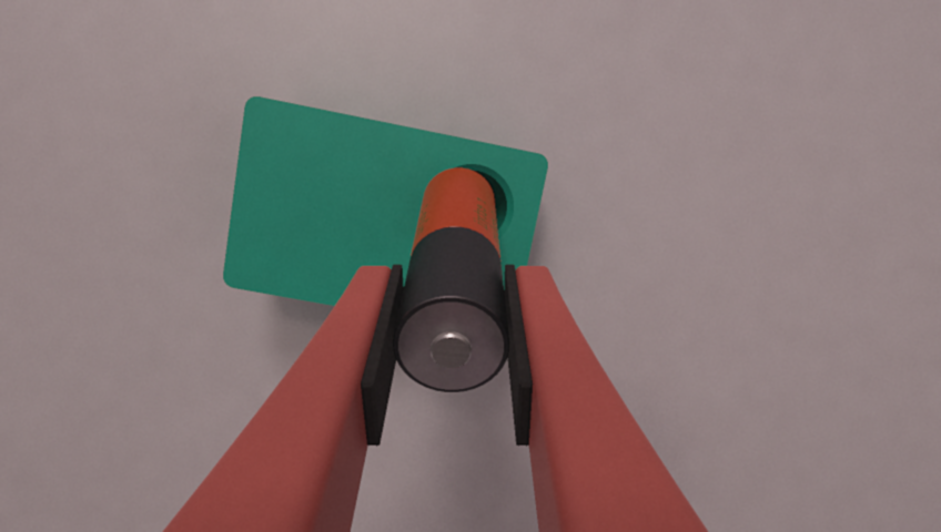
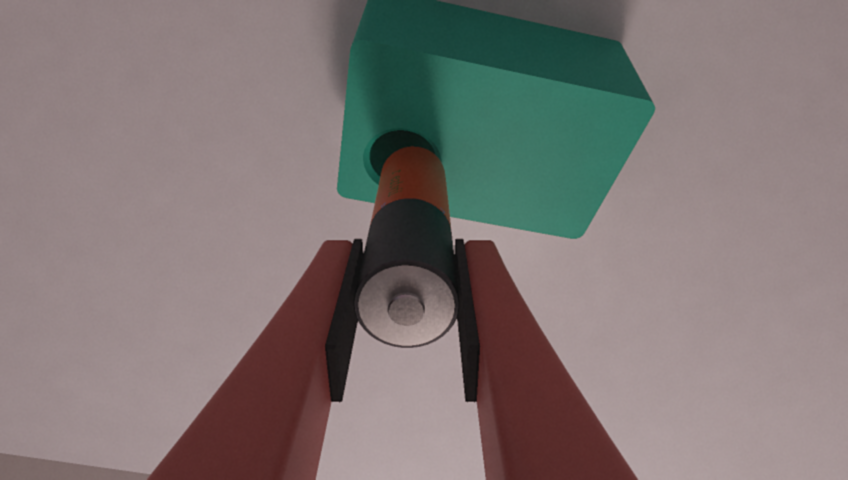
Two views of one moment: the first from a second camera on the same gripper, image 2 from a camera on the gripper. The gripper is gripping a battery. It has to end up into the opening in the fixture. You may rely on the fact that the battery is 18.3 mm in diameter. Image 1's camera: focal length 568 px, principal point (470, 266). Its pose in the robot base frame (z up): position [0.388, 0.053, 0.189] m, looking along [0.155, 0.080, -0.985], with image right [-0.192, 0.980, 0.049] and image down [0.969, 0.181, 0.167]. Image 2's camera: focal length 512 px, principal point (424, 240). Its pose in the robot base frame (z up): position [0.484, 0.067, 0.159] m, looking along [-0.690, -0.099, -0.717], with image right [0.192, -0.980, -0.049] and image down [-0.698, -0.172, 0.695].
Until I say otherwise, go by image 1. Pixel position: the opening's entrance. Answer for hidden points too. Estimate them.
(471, 207)
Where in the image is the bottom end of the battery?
(458, 201)
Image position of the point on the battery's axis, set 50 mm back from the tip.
(453, 299)
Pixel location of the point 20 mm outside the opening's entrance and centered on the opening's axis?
(475, 212)
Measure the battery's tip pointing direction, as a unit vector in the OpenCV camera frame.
[0.00, -0.45, 0.89]
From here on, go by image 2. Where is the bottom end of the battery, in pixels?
(413, 177)
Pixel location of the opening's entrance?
(402, 162)
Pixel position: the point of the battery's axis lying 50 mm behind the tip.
(408, 264)
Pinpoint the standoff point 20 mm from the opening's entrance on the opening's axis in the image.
(396, 207)
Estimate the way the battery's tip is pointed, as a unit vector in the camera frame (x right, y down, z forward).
[0.00, -0.45, 0.89]
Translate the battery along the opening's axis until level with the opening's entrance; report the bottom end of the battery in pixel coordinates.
(414, 167)
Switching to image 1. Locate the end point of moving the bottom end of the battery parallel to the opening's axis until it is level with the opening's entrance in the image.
(458, 200)
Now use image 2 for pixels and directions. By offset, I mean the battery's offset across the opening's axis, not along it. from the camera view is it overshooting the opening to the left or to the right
to the right
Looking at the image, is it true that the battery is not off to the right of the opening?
No
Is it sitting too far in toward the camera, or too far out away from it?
Too far out away from it
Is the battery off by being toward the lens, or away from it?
Away from the lens, 1.3 mm.
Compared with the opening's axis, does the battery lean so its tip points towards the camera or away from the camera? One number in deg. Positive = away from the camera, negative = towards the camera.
17
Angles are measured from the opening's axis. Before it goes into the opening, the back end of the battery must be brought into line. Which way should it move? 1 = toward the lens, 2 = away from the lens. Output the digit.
2
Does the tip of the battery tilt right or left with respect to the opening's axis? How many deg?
left, 1°
